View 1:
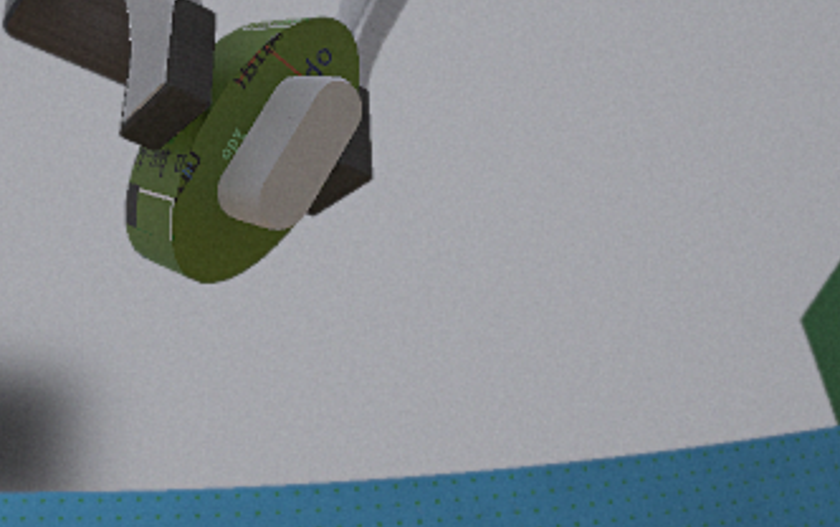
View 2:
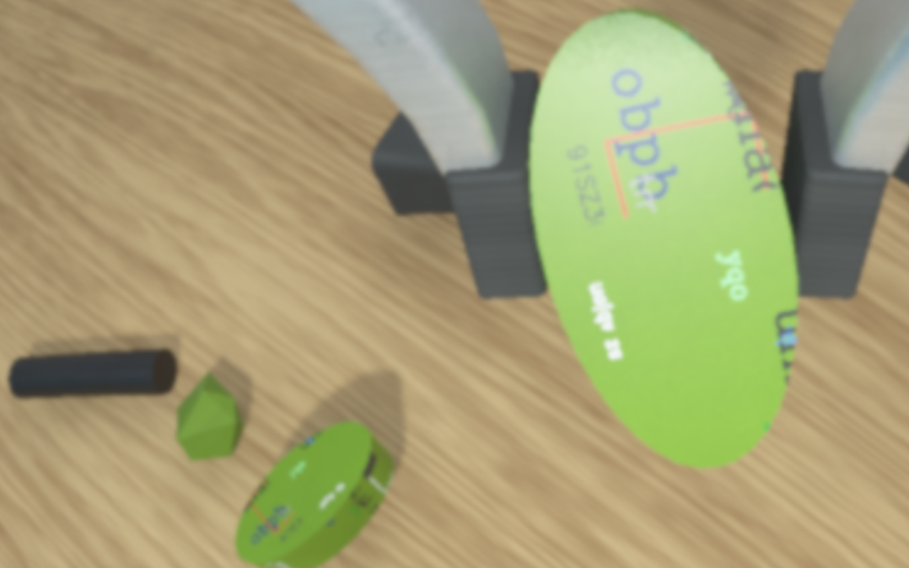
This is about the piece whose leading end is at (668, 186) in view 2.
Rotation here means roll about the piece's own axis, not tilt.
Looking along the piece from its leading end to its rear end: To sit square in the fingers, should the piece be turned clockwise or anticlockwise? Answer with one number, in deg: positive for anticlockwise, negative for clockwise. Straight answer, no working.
13
